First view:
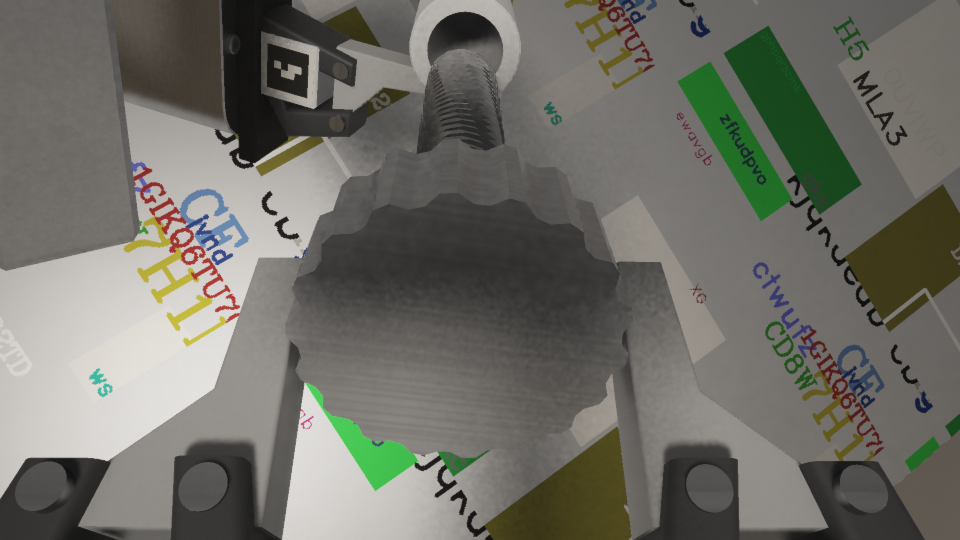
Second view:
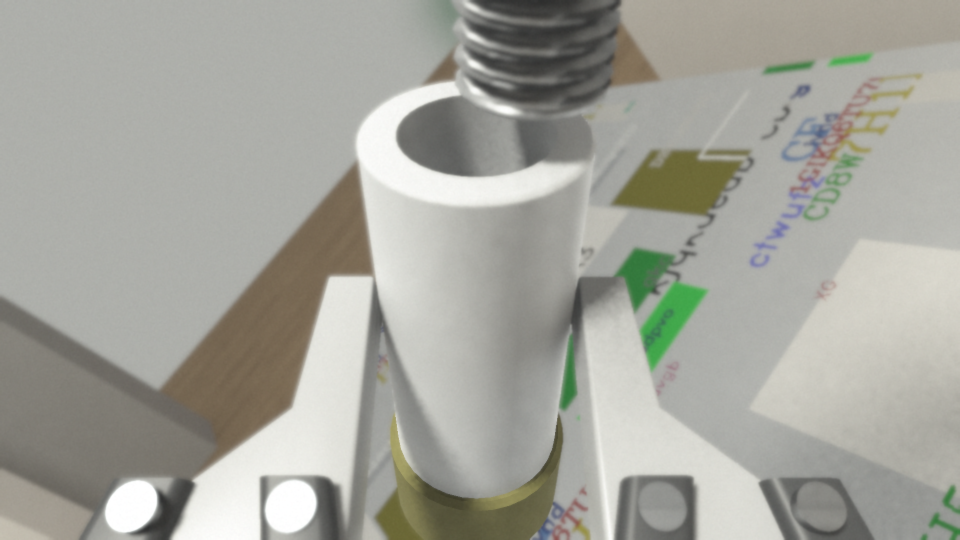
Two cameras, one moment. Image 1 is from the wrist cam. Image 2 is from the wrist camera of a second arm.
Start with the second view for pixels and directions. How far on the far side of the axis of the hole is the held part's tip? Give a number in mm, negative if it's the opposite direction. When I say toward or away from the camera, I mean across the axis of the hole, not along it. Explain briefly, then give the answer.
The second view: leading end at [532, 85], hole at [476, 132]
The first view: leading end at [461, 83], hole at [465, 51]
Let g be the gap along the axis, d the offset away from the second view's camera, and s the offset to the right in the second view
s ≈ 5.6 mm
In the second view it looks 4.6 mm out along the axis: 0.87 g + 0.5 d - 0.02 s = 4.6
In the first view it looks -0.7 mm across the axis (right is positive): 0.98 d - 0.22 s = -0.7
Solving: g = 5.1 mm, d = 0.5 mm
Final answer: 0.5

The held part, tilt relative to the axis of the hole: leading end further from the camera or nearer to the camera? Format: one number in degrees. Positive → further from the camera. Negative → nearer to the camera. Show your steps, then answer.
If it were straight, the held part would be seen about 64° from end-on
It's seen about 64° from end-on
Its rear end leans 64 - 64 = 0°
Final answer: 0
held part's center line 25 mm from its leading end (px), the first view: [461, 126]
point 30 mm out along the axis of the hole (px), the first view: [465, 98]
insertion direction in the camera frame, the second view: [0.00, 0.74, 0.67]
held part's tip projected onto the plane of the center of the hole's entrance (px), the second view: [529, 130]
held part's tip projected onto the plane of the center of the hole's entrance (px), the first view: [461, 76]

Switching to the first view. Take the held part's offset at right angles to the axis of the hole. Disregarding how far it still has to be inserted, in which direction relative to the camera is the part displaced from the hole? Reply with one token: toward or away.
away

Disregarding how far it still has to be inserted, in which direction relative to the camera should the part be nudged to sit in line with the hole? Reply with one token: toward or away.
toward
